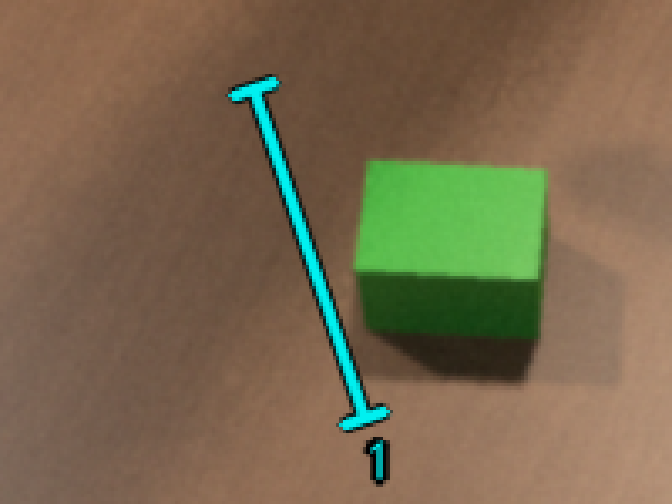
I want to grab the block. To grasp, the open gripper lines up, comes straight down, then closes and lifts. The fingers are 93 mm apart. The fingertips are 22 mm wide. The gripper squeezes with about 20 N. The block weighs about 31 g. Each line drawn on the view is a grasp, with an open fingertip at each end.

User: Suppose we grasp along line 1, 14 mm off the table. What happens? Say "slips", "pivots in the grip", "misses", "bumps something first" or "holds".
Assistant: slips
